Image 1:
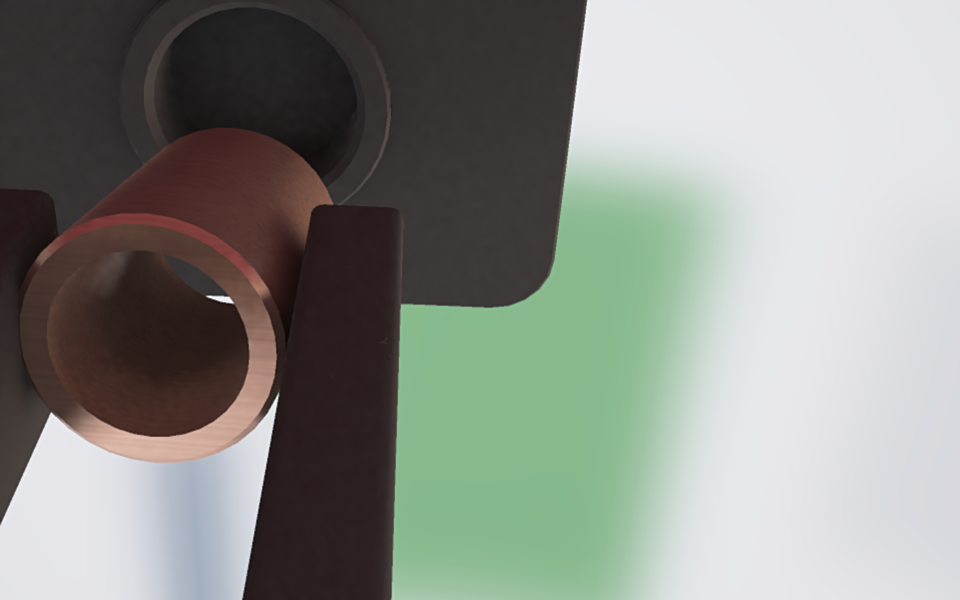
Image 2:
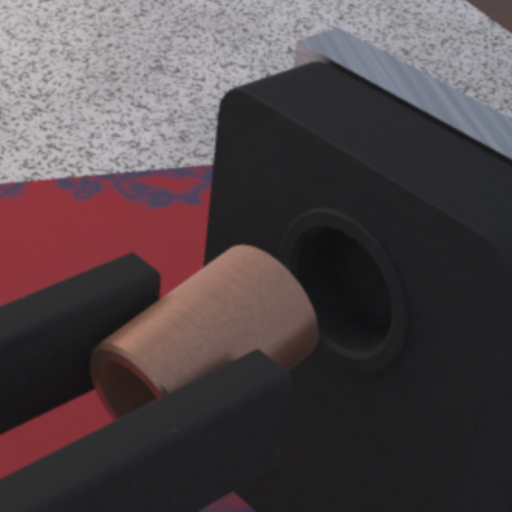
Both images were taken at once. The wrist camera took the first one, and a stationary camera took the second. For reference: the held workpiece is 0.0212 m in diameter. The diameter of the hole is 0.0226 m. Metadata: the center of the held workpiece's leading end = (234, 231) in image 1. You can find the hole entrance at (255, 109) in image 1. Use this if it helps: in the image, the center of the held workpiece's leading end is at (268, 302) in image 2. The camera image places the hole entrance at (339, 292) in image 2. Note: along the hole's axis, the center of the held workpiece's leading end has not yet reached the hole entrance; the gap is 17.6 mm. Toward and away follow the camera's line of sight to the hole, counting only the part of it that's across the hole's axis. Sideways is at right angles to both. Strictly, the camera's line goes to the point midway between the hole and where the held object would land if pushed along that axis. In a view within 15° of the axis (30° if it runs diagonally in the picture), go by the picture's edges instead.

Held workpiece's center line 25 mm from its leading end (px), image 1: (163, 325)
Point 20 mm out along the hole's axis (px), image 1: (230, 189)
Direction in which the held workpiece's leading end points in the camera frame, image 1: [0.03, -0.36, 0.93]
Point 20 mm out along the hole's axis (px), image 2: (253, 335)
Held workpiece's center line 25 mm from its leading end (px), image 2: (155, 390)
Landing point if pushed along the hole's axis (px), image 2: (344, 265)
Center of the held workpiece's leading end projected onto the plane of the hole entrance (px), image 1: (255, 157)
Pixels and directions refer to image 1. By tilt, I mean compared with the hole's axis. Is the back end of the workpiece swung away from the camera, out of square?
No
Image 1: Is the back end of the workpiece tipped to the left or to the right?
left
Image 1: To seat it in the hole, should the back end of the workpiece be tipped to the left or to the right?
right
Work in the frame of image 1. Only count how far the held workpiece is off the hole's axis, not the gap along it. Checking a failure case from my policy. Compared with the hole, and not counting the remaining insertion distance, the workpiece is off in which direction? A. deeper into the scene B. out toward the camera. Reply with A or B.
A
